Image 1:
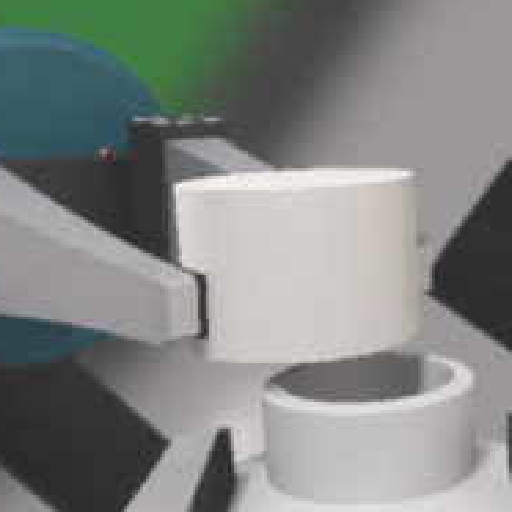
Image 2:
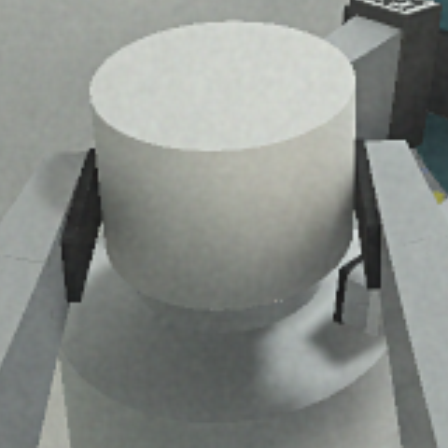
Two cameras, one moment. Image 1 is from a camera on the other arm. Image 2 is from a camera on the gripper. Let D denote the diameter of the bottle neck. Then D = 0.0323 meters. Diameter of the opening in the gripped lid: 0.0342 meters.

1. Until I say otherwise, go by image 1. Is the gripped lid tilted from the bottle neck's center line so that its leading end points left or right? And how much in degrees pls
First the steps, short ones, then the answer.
Leading end at (305, 336)
20 mm back along its center line: (297, 212)
If it were straight, that would be at (297, 212)
The difference has a component of 0.0 px left
At about 6.4 px/mm, that's 0.0 / 6.4 = 0.0 mm
Its back end leans asin(0.0 / 20) = 0° that way
Final answer: 0°

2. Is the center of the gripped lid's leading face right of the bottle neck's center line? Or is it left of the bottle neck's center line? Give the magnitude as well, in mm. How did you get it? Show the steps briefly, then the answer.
Leading end at (305, 336), bottle neck at (368, 377)
Gap along the axis ≈ 4.6 mm
Pushed straight on, it lands at (307, 363)
Its miss has a component of 59.6 px left
Scale that way ≈ 6.42 px/mm
Offset = 59.6 / 6.42 = 9.3 mm
Final answer: Left, 9.3 mm

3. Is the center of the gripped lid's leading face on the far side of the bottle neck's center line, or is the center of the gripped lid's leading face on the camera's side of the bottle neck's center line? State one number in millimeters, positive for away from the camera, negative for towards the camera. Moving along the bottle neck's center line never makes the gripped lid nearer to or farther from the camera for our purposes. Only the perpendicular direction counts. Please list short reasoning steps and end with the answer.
Image 1: leading end at (305, 336), bottle neck at (368, 377)
Image 2: leading end at (230, 227), bottle neck at (227, 196)
Let g be the gap along the axis, d the offset away from image 1's camera, and s the offset to the right in image 1
s ≈ -9.3 mm
In image 1 it looks 7.3 mm out along the axis: 0.97 g + 0.26 d + 0.01 s = 7.3
In image 2 it looks -4.6 mm out along the axis: 0.82 g - 0.45 d + 0.36 s = -4.6
Solving: g = 4.6 mm, d = 11.2 mm
Final answer: 11.2
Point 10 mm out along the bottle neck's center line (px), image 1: (364, 313)
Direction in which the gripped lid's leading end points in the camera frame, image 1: [0.04, 0.98, 0.17]
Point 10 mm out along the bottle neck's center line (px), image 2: (225, 144)
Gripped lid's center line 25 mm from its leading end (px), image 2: (224, 80)
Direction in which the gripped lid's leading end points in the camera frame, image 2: [0.00, 0.92, 0.40]
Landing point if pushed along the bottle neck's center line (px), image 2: (231, 252)
